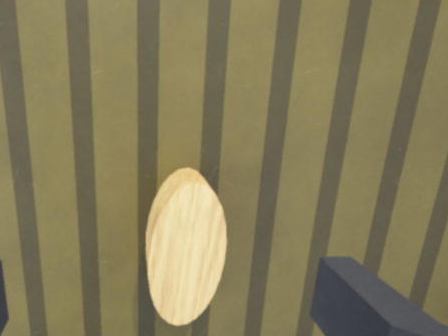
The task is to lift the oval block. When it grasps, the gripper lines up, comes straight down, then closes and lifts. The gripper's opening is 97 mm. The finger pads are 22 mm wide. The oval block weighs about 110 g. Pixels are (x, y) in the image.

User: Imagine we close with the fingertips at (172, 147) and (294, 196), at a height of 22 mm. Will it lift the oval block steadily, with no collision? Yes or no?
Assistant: No
